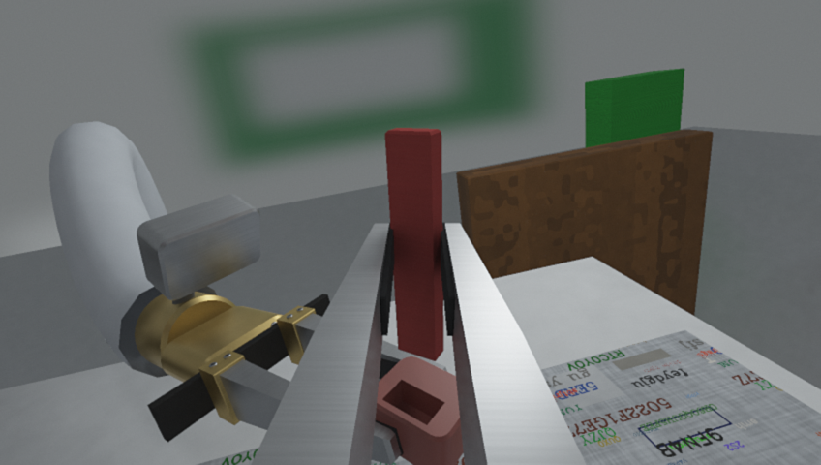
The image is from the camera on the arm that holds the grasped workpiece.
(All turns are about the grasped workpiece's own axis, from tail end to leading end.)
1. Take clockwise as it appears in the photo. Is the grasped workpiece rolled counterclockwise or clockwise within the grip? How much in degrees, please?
28° clockwise
